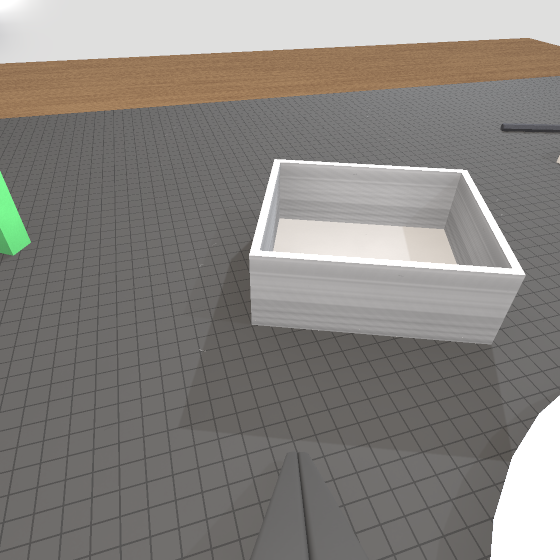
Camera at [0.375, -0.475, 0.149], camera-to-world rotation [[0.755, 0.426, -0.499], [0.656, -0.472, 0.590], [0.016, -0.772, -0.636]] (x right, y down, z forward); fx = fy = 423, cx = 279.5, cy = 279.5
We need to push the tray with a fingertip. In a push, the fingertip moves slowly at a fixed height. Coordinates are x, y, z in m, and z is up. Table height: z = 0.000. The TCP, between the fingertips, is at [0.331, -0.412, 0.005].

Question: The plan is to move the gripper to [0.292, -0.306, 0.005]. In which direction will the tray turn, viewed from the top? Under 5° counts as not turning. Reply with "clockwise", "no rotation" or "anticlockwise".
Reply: no rotation
